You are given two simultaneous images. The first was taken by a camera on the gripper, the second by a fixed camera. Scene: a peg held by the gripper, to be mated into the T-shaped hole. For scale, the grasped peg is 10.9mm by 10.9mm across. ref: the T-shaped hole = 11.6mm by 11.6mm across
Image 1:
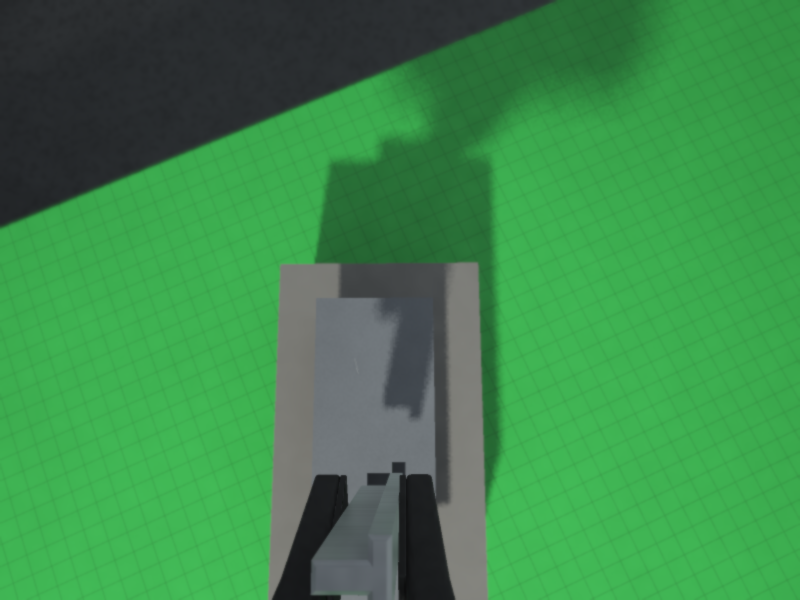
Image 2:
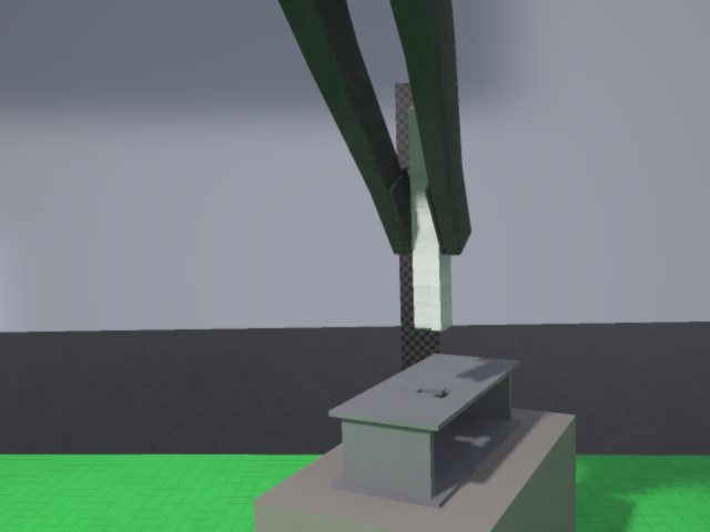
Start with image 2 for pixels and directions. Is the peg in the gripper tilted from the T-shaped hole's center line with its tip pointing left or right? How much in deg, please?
0°
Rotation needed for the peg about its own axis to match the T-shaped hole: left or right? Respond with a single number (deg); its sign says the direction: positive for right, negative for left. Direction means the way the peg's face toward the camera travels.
0
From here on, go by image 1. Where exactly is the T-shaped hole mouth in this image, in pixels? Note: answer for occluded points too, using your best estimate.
[386, 481]
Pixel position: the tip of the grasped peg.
[382, 494]
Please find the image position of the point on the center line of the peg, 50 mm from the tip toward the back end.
[366, 536]
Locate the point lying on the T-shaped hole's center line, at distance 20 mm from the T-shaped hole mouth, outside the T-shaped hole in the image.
[383, 491]
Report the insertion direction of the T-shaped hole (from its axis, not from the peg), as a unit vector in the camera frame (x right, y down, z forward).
[0.02, 0.18, 0.98]
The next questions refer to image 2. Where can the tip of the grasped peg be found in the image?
[431, 328]
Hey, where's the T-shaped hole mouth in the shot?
[434, 391]
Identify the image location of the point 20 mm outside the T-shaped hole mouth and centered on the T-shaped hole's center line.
[432, 335]
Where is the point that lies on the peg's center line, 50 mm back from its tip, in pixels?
[427, 182]
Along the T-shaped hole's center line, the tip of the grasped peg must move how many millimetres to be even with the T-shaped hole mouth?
22.2 mm
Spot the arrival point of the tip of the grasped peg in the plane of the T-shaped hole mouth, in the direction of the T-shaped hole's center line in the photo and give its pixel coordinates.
[433, 392]
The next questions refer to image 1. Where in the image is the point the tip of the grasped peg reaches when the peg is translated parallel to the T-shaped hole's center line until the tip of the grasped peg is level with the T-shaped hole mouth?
[385, 482]
